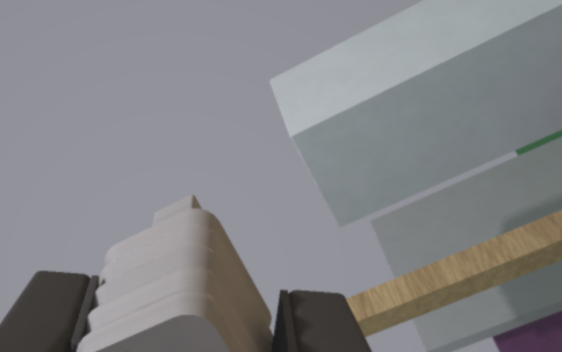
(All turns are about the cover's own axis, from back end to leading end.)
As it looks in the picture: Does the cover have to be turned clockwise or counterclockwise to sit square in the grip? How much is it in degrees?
Clockwise, 32°
